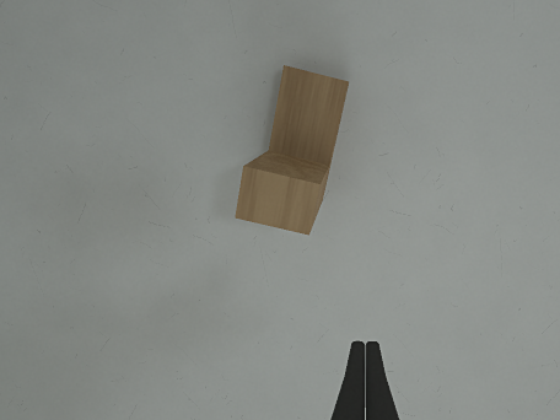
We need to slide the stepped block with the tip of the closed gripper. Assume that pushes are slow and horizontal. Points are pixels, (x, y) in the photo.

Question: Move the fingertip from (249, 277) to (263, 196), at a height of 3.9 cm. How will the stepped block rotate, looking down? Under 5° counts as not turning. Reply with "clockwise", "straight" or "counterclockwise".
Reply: clockwise
